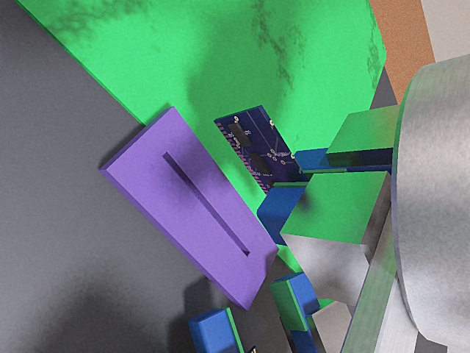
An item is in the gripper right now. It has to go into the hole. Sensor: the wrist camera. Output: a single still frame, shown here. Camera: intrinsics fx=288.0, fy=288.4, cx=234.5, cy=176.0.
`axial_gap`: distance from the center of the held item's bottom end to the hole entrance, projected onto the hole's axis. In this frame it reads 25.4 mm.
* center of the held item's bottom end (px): [261, 186]
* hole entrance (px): [212, 210]
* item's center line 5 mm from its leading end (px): [268, 186]
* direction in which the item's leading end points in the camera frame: [-0.49, -0.04, 0.87]
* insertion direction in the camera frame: [-0.70, 0.03, 0.72]
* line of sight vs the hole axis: 39.8°
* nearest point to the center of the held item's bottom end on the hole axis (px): [250, 213]
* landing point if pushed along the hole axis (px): [223, 186]
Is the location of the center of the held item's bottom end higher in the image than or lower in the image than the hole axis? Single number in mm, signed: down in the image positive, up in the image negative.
-12.2
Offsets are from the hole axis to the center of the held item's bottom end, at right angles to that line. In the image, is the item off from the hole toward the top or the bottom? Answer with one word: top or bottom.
top
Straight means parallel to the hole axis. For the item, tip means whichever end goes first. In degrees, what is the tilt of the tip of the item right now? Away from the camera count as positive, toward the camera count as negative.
+14.1°
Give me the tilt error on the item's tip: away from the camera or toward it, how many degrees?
Away from the camera, 14.1°
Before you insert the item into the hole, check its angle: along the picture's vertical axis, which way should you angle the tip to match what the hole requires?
Down
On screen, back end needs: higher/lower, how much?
Higher, 5.1°
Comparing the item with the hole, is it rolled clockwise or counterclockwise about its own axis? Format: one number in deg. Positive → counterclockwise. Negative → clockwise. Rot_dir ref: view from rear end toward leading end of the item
-2.9
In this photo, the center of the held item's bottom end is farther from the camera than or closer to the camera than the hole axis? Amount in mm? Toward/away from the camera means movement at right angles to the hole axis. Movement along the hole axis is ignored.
6.5 mm farther
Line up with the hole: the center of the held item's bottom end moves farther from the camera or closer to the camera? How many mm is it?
6.5 mm closer
